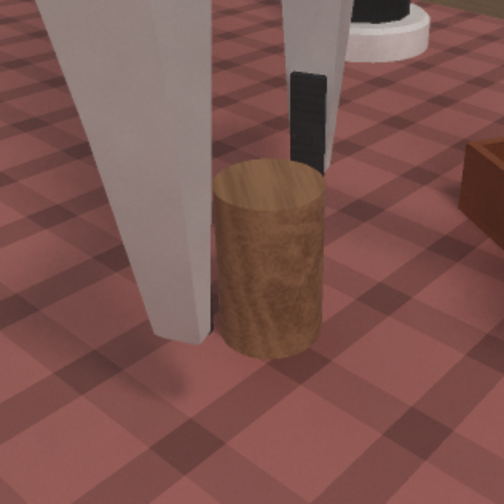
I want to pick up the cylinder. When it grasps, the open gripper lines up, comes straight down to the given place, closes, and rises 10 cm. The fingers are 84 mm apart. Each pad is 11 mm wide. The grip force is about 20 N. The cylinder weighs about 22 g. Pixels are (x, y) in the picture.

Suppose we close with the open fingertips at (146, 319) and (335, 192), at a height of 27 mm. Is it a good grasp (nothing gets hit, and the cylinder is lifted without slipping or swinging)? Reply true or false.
true
